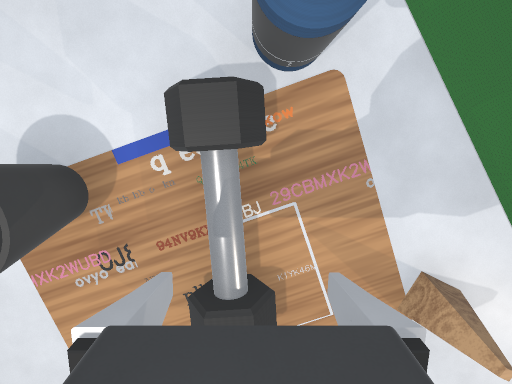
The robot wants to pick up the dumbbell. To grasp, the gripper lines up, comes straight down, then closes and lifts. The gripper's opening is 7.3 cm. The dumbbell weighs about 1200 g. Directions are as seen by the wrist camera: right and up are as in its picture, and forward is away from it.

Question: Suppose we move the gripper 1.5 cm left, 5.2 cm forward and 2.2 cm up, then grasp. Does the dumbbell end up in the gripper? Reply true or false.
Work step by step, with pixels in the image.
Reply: Open fingertips: (171, 225) and (284, 225)
Their height above the table: 3.6 cm
Way in: clear.
The fingers overlap it by 0.3 cm from their tips.
They meet a corner or a slope.
That's too steep for friction to hold.
Answer: false

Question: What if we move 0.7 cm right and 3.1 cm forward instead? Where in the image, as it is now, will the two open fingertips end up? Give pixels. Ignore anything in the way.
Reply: (199, 267) and (327, 267)

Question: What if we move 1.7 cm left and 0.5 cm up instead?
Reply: (135, 272) and (291, 272)
